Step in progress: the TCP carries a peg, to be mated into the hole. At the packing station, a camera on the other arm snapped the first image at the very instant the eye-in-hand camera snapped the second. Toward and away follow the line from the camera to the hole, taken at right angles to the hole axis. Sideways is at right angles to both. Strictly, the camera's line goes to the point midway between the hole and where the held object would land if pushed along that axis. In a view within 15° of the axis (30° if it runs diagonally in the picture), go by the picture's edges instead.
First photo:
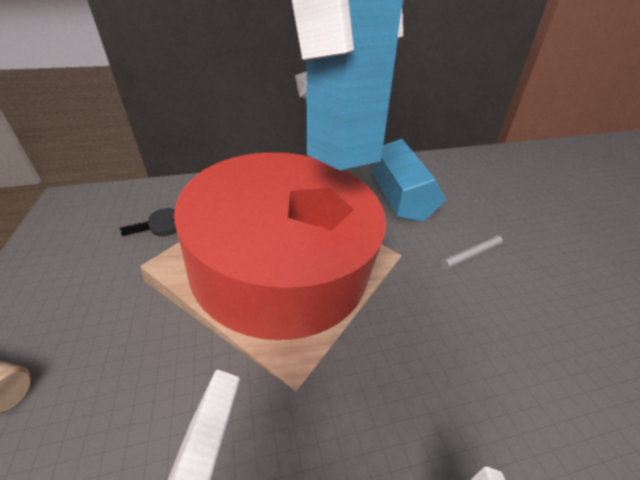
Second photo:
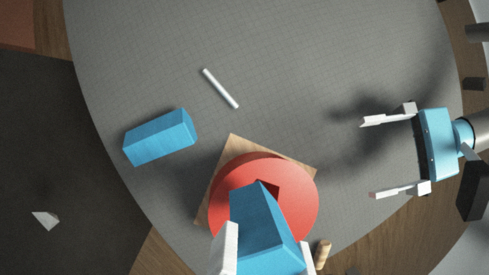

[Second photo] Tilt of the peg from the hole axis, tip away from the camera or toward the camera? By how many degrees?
toward, 5°
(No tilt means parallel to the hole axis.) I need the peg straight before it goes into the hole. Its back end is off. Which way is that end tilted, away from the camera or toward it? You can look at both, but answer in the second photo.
Away from the camera.
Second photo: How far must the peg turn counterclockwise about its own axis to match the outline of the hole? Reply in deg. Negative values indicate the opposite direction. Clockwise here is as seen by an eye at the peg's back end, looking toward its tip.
28
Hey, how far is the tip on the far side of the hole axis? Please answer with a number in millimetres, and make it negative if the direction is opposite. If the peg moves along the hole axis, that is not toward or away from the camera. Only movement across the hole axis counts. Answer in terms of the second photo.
-14.2
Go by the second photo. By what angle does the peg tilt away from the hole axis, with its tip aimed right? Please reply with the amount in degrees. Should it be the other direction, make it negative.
7
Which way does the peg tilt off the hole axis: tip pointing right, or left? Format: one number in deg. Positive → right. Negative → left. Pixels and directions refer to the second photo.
7
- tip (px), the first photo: (344, 155)
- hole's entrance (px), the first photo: (318, 206)
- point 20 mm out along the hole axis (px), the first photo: (323, 177)
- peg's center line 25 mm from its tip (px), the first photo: (347, 108)
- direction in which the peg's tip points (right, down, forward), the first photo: [-0.02, 0.78, 0.62]
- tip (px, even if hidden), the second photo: (250, 202)
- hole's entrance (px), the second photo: (261, 198)
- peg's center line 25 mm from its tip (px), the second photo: (254, 220)
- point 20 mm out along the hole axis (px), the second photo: (266, 206)
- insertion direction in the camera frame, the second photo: [-0.15, -0.07, 0.99]
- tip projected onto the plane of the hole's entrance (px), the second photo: (245, 191)
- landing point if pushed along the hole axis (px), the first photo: (336, 194)
